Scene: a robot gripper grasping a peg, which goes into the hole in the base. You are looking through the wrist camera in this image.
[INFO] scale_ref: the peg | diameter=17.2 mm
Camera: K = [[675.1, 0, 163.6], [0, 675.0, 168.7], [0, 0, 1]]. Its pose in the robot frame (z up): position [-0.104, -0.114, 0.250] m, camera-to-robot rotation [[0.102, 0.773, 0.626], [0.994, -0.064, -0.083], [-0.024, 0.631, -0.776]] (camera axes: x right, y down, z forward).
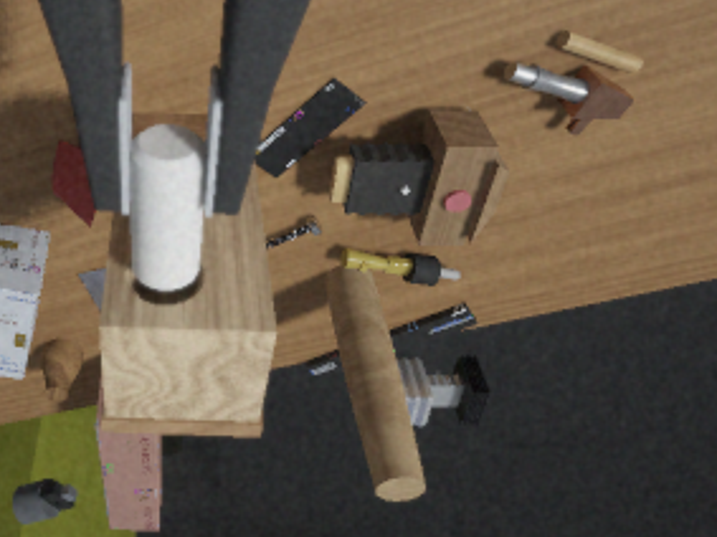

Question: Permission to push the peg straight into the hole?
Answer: Yes. It's lined up and straight, so slide it straight in.

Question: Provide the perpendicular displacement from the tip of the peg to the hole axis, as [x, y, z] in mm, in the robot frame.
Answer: [0.0, 0.0, 0.0]

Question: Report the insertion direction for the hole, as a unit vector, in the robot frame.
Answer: [0.99, -0.12, 0.00]
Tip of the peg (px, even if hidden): (165, 269)
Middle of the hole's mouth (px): (165, 274)
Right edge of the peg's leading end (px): (190, 270)
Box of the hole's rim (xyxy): [130, 249, 199, 301]
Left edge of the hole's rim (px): (130, 273)
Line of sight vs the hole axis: 42 deg
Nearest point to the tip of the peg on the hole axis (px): (165, 269)
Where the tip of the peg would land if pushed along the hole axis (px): (165, 274)
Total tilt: 0 deg
